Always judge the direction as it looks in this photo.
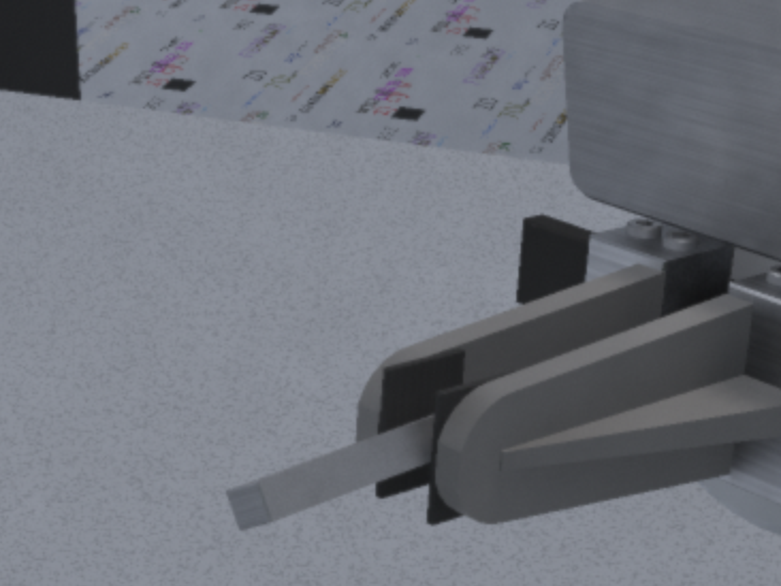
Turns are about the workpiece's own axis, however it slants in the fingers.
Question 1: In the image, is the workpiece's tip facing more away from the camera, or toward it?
toward
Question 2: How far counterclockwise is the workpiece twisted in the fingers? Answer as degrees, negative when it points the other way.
30
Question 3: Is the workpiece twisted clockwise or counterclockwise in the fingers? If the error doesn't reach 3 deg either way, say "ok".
counterclockwise
